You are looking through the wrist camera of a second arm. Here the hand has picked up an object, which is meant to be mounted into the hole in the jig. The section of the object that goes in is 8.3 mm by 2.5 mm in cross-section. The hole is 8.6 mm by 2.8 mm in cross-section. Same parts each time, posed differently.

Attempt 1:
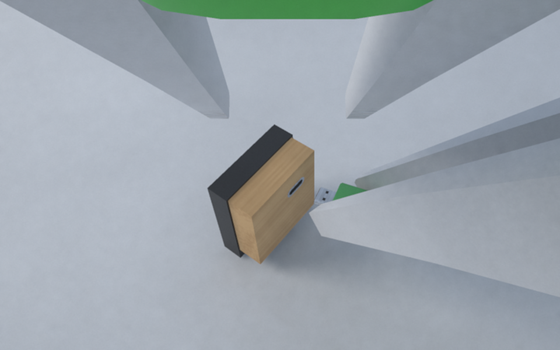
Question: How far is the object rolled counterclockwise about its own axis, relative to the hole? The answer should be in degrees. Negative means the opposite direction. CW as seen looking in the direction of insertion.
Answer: -7
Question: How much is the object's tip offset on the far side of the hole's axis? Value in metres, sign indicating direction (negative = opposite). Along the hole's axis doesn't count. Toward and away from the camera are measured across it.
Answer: -0.0033
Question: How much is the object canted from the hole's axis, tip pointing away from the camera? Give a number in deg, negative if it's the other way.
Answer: -9
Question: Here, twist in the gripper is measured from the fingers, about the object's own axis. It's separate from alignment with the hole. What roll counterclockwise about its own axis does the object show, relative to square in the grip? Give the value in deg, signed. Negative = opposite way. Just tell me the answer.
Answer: 0
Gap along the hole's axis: 0.0105 m

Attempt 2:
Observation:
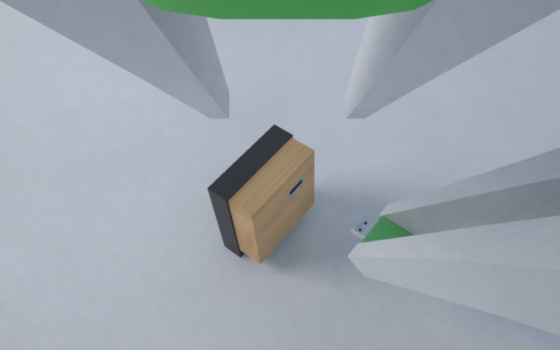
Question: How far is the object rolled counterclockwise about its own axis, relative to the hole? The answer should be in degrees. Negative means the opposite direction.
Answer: 0
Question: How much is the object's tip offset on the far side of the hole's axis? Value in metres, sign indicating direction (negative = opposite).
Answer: 0.0000
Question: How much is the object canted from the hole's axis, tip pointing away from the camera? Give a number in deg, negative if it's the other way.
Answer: 0
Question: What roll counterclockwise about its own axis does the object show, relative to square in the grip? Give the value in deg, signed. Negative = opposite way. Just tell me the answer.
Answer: 0
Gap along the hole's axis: 0.0280 m

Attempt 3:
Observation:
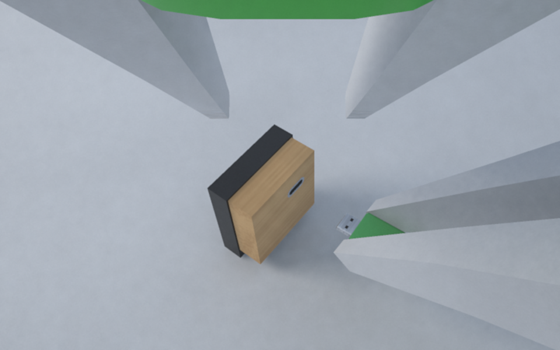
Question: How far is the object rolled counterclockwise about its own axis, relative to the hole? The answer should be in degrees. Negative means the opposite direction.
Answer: 3
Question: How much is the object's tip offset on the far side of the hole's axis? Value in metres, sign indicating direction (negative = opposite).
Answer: 0.0008
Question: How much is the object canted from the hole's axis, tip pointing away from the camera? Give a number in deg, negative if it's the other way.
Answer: -1
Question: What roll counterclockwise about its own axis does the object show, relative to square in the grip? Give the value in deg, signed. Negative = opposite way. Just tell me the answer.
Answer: 0
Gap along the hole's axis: 0.0228 m

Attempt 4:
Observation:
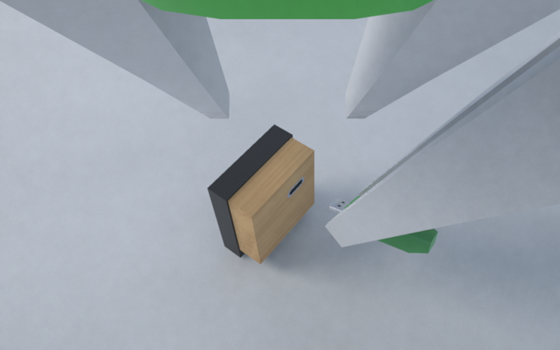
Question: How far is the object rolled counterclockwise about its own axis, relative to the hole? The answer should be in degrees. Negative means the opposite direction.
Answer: -29
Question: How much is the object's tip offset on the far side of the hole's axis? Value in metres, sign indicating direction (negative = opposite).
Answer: 0.0010
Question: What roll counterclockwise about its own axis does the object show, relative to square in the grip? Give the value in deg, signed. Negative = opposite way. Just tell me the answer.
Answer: -17
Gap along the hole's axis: 0.0163 m

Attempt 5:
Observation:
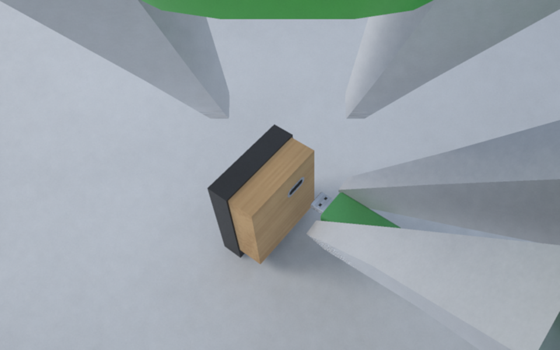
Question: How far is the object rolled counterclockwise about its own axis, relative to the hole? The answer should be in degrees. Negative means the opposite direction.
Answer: 1
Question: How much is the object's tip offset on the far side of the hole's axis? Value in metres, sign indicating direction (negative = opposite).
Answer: 0.0028
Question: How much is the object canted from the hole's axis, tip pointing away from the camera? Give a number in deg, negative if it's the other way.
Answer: -1
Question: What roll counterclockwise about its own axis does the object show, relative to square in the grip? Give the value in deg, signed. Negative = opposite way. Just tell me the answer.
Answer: -13
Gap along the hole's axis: 0.0088 m

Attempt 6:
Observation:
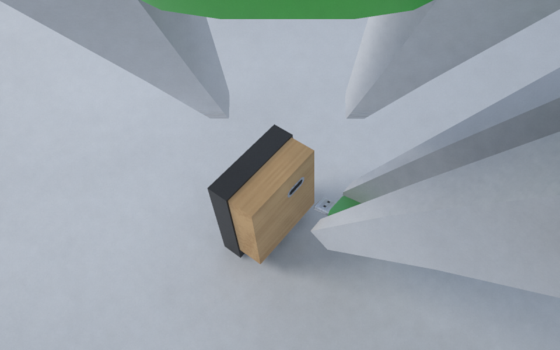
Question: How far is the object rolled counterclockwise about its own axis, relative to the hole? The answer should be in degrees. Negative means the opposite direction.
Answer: -24
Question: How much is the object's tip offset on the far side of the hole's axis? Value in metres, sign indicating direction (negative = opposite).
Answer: 0.0017
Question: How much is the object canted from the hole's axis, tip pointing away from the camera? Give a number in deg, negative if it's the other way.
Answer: -3
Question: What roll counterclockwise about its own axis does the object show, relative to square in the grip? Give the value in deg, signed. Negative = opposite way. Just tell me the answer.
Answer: -25
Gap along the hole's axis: 0.0109 m
